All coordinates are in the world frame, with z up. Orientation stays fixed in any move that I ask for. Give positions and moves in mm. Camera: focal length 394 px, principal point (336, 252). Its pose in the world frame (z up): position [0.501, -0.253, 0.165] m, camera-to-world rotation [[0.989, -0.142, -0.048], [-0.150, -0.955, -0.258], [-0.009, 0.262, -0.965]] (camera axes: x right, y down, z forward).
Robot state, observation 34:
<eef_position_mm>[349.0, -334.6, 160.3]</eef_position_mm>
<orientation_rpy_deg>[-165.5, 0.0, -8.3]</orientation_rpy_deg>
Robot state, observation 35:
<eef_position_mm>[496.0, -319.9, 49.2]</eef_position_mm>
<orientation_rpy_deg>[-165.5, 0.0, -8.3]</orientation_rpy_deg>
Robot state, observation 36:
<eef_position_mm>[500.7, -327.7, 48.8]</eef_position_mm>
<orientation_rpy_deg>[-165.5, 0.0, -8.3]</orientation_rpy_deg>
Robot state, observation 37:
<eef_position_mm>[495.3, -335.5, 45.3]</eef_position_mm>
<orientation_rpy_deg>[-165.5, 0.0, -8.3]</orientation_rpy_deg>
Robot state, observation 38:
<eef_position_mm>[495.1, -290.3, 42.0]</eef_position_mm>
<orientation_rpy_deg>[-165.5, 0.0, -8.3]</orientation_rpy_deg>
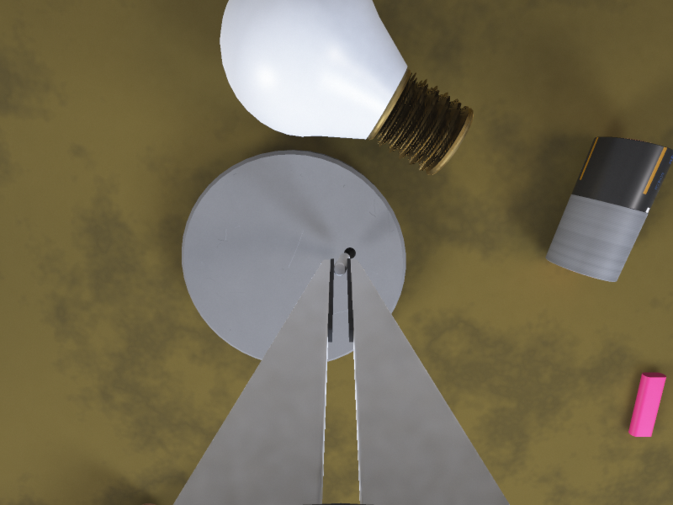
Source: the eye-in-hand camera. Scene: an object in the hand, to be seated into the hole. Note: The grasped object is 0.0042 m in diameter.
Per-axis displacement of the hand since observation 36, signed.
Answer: [-5.6, 37.4, -6.8]
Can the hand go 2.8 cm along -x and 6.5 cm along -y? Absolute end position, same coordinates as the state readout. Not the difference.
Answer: [467.1, -355.3, 42.0]
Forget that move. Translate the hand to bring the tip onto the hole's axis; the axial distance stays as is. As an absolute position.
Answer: [497.3, -290.2, 42.0]
